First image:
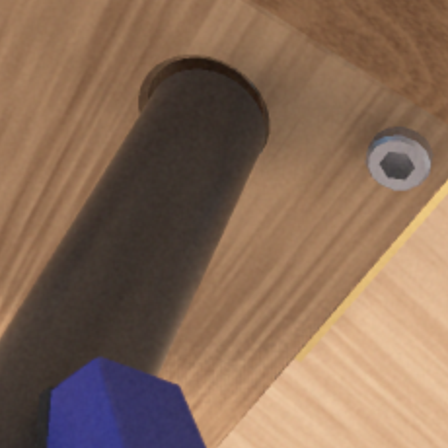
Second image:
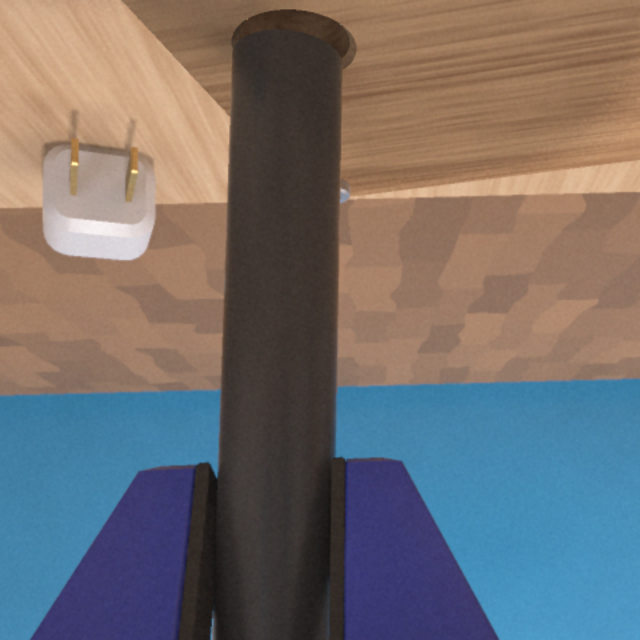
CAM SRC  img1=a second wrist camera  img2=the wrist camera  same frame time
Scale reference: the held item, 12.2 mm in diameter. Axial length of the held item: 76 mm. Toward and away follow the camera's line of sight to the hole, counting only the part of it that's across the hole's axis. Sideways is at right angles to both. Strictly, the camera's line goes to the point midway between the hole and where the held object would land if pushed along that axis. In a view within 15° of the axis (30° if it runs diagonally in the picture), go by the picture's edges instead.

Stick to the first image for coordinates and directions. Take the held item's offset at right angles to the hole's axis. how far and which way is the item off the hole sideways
1 mm right

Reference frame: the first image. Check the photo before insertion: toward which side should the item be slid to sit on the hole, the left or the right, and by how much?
The left, 1 mm

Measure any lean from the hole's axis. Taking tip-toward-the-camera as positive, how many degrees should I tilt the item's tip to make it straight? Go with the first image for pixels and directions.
3 degrees

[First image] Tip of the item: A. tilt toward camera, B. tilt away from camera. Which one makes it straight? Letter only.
A
